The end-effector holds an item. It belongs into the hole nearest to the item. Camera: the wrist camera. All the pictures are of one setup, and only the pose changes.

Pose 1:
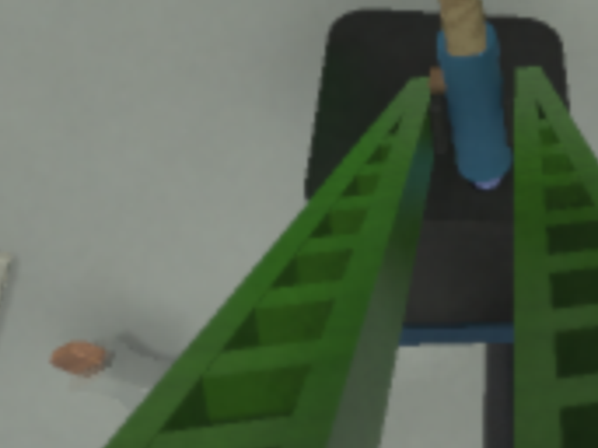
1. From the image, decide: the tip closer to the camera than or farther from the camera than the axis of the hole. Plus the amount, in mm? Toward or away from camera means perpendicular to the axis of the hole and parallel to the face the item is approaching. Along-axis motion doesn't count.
5.4 mm closer
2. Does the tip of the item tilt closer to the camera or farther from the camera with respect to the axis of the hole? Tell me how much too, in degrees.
1° farther
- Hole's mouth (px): (482, 179)
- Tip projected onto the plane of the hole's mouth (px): (482, 206)

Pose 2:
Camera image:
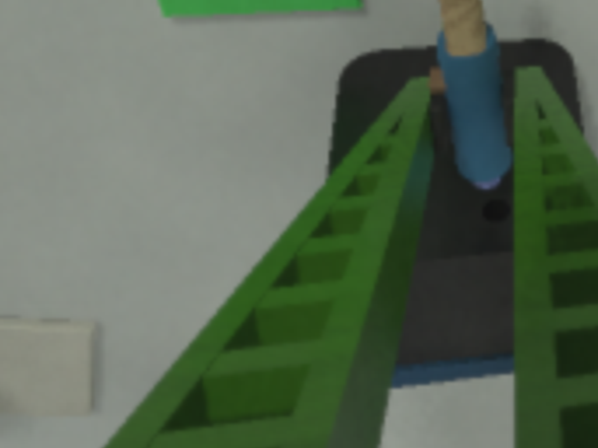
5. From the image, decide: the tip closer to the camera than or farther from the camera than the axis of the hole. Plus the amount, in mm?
0.9 mm closer
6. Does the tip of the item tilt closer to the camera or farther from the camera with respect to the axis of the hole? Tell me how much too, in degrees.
0°
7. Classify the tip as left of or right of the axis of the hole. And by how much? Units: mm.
1.1 mm left
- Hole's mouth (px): (496, 210)
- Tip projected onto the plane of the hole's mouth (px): (490, 215)

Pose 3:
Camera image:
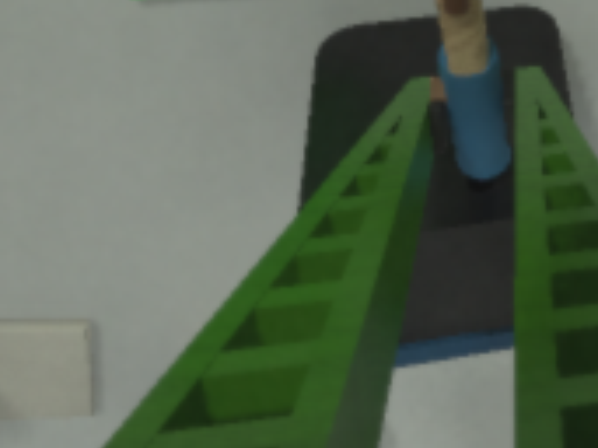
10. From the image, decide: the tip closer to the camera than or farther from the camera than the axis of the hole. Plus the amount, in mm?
1.0 mm farther
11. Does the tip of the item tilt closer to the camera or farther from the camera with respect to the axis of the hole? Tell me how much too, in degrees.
8° farther
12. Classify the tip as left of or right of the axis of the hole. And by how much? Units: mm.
1.2 mm right
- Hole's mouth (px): (480, 180)
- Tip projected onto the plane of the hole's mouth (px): (487, 173)
